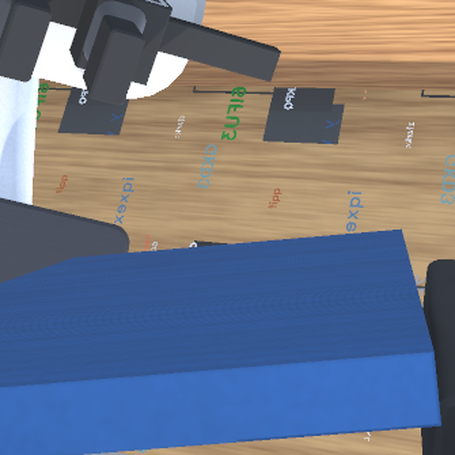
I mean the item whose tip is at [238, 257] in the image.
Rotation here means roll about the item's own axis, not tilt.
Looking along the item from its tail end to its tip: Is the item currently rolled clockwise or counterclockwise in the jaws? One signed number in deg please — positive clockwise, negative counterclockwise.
-7
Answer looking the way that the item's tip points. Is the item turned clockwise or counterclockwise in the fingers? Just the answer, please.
Counterclockwise
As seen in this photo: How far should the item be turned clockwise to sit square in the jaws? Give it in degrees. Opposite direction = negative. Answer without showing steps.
+7
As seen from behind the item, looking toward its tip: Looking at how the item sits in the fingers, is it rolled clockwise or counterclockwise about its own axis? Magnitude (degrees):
7° counterclockwise
